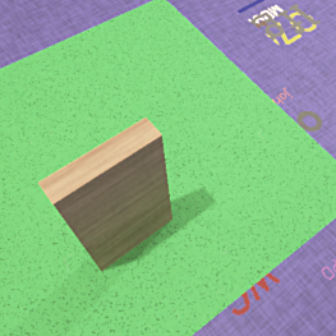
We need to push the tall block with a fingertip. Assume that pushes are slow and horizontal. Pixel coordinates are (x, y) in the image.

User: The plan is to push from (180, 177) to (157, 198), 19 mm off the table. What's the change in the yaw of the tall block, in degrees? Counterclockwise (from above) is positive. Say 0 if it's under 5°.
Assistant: 0
